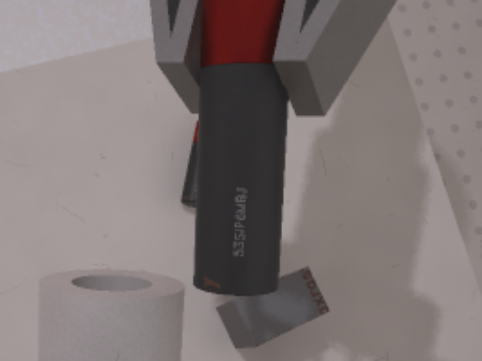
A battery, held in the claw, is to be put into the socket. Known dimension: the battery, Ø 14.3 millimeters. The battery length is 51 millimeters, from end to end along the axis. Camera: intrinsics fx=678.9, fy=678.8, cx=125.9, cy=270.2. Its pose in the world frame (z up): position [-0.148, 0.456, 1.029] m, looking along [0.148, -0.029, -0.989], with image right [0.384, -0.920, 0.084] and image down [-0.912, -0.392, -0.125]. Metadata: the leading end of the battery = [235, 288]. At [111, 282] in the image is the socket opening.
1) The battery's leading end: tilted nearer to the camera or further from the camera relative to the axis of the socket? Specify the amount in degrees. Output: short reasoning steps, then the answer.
If it were straight, the battery would be seen about 78° from end-on
It's seen about 79° from end-on
Its rear end leans 79 - 78 = 1° further from the camera, so its leading end points nearer to the camera
Final answer: nearer, 1 deg

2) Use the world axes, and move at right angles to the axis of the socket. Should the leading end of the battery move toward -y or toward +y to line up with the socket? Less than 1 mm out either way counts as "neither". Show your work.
Move to the right ≈ -22.0 mm, along [0.33, -0.93, 0.14]
Move further from the camera ≈ 10.2 mm, along [0.34, -0.03, -0.94]
y: -22.0 × -0.93 + 10.2 × -0.03 = 20.2 mm
Final answer: +y

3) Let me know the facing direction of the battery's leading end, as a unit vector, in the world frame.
[-0.88, -0.38, -0.29]

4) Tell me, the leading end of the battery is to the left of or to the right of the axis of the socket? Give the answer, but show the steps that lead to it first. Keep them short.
Leading end at [235, 288], socket at [111, 282]
Gap along the axis ≈ 2.2 mm
Pushed straight in, it lands at [234, 300]
Its miss has a component of 123.2 px to the right
Scale that way ≈ 5.59 px/mm
Offset = 123.2 / 5.59 = 22.0 mm
Final answer: right

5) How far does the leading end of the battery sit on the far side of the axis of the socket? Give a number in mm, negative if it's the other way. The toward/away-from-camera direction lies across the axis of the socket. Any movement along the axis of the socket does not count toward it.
-10.2

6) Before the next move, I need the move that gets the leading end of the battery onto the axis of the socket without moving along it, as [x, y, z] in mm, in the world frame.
[-3.8, 20.3, -12.8]

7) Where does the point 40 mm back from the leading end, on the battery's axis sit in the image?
[245, 43]

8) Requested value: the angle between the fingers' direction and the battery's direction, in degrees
25 deg

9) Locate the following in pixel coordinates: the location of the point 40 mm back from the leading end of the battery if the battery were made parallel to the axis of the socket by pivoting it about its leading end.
[251, 42]

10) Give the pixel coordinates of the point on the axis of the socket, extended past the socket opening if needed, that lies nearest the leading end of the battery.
[112, 271]
